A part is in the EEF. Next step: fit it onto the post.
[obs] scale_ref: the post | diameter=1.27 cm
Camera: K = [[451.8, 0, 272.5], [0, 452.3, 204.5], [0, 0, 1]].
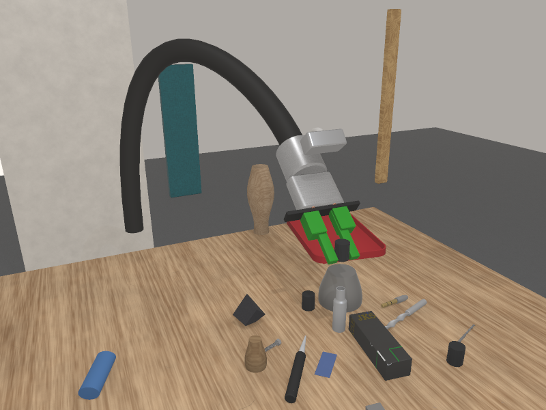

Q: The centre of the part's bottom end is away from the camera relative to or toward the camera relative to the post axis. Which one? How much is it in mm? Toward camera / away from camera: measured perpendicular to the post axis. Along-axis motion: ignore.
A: Unclear from this view: somewhere between 8 mm toward and 4 mm away. I'd look again from closer, or from another side.
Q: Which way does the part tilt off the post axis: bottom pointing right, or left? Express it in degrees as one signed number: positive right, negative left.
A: 0
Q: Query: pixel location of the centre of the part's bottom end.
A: (341, 258)
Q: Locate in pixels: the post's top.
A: (340, 288)
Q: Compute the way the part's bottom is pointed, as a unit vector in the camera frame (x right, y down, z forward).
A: [0.01, 0.94, 0.35]
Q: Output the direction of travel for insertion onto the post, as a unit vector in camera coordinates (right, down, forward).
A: [0.01, 0.94, 0.35]
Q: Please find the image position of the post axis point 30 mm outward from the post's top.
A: (341, 269)
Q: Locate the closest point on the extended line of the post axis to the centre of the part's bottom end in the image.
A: (342, 258)
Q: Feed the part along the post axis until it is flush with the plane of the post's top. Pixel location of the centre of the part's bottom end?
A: (340, 288)
